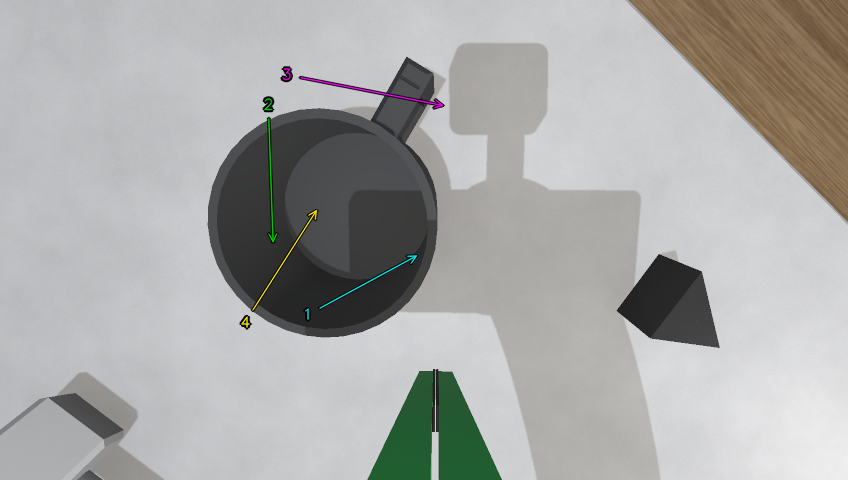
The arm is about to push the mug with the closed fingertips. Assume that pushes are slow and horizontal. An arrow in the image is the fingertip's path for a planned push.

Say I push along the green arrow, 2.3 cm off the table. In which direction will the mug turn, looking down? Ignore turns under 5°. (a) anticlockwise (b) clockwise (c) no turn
a
